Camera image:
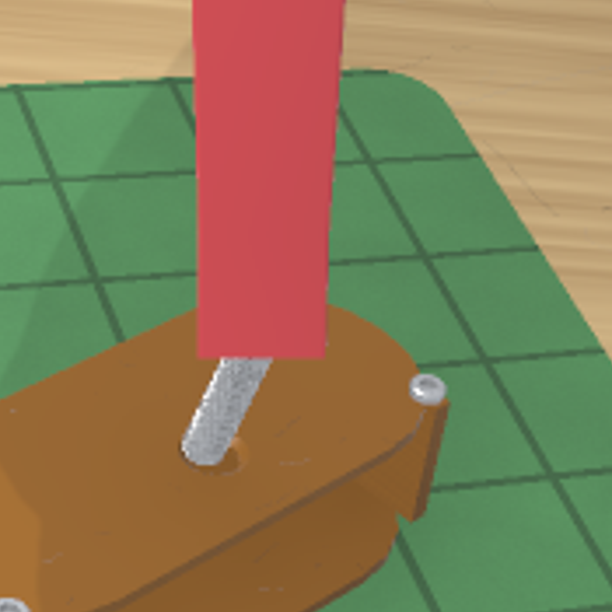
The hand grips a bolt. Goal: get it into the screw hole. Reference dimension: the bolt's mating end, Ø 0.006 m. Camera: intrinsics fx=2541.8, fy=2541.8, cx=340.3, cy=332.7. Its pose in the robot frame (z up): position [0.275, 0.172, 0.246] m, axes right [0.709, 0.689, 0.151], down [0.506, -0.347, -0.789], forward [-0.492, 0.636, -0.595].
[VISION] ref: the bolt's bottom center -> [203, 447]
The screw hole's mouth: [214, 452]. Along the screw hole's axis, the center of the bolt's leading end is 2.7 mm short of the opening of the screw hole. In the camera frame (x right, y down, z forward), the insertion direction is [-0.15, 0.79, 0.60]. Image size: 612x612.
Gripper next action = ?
Swing the bolt's top 10° to the left and 18° further from the camera, pivoting on its bottom. Shift the bolt 1.5 mm to the right and 2.8 mm further from the camera. Then push it straight in.

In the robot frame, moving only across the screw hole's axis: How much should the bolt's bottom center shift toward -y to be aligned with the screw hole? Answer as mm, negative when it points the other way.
-3.1

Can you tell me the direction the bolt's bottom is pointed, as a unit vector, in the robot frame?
[-0.32, 0.12, -0.94]

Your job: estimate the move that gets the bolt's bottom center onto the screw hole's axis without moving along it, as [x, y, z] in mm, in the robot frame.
[-0.7, 3.1, 0.0]

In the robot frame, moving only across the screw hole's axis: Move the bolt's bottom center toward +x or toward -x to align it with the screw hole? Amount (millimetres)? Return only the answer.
-x, 0.7 mm

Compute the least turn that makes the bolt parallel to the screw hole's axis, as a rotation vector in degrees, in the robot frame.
[-7, -19, 0]

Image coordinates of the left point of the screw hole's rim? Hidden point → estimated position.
[187, 447]

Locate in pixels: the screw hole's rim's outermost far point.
[216, 435]

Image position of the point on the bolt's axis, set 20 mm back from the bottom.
[241, 369]

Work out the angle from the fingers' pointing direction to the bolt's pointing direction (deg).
37°

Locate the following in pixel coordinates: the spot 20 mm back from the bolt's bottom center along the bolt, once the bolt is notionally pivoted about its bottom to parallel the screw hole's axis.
[221, 330]

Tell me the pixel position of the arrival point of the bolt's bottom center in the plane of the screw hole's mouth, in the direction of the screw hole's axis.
[200, 463]
